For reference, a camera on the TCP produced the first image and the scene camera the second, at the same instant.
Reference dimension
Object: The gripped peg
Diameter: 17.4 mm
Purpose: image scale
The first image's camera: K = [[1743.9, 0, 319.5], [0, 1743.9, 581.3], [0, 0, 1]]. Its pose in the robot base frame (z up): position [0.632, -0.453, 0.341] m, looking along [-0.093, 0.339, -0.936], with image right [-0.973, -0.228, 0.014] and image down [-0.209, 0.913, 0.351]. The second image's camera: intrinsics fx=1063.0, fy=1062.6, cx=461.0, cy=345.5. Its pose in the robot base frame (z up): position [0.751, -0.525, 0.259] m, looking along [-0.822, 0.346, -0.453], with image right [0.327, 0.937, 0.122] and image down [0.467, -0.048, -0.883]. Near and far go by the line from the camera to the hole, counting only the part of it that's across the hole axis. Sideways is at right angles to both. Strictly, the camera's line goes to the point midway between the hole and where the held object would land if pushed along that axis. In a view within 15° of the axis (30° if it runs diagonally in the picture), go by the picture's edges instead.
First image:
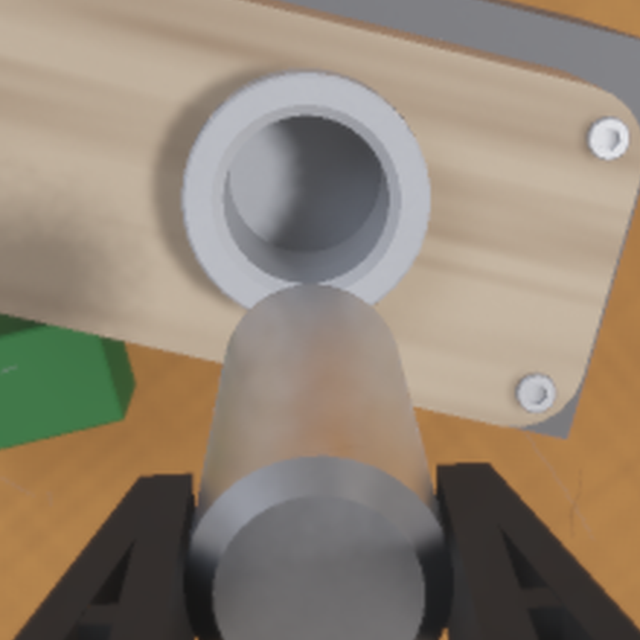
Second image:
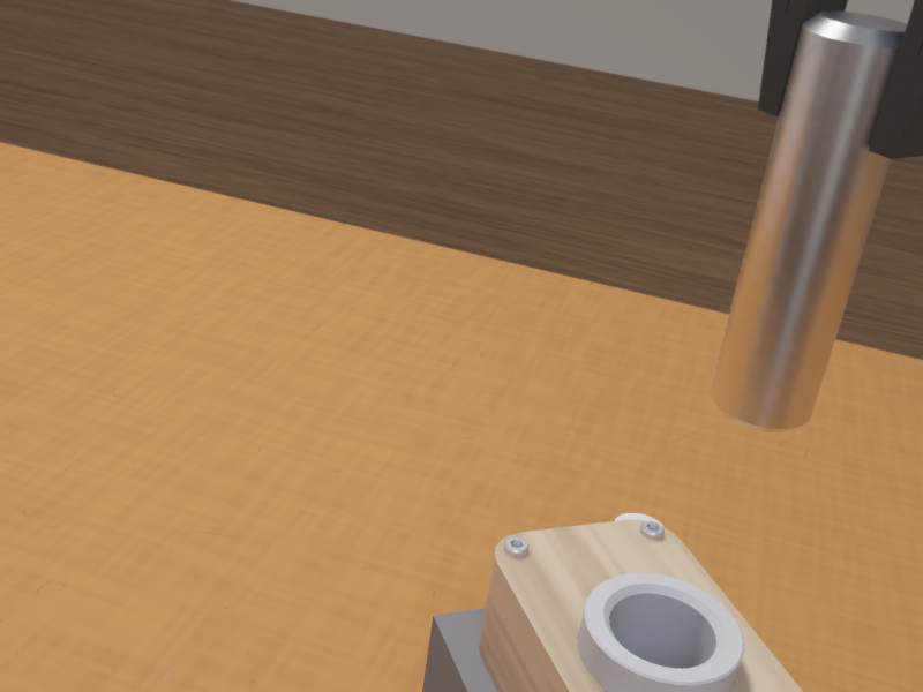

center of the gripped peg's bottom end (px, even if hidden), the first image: (311, 368)
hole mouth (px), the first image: (306, 202)
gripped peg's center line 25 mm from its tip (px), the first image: (313, 431)
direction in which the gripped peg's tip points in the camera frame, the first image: [-0.01, -0.33, 0.94]
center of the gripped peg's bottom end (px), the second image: (757, 411)
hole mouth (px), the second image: (664, 623)
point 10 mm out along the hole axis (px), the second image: (675, 582)
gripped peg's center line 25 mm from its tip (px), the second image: (794, 280)
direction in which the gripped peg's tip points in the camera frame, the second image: [-0.11, 0.88, 0.46]
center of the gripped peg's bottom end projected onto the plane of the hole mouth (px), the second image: (700, 608)
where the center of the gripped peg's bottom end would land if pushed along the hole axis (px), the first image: (308, 282)
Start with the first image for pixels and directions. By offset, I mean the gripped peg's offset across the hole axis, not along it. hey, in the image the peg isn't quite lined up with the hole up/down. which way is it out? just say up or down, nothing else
down
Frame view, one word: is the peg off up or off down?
down
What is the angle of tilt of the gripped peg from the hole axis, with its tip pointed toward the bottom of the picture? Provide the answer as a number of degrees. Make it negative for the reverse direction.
1
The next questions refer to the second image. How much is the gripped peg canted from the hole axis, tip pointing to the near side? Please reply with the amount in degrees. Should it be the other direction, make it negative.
-1
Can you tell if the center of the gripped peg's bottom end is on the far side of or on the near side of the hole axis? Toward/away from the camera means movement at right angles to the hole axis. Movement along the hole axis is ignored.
far side
